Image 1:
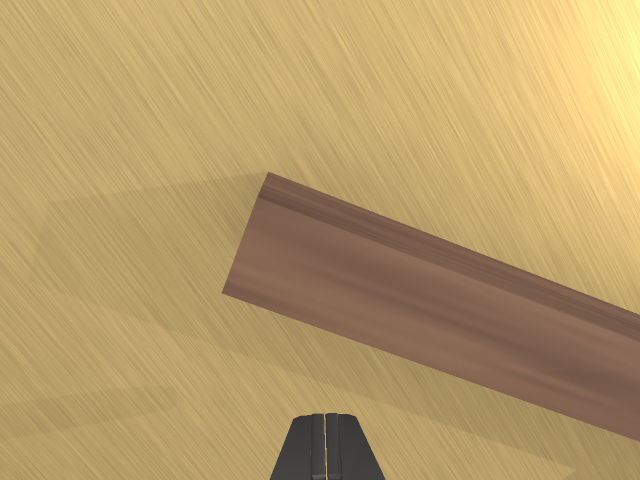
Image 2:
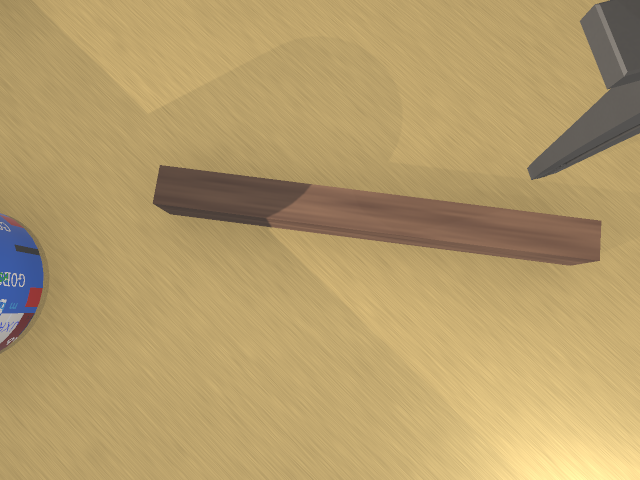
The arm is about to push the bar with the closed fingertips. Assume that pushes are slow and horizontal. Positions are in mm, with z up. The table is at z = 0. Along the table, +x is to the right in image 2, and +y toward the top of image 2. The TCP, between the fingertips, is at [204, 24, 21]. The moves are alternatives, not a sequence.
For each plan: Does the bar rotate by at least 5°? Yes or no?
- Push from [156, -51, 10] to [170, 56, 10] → Yes
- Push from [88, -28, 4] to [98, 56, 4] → Yes
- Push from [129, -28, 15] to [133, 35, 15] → Yes
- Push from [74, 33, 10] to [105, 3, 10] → Yes
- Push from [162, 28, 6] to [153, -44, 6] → Yes
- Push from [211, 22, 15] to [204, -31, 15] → Yes
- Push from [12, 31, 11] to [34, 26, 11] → No
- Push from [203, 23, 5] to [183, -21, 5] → Yes
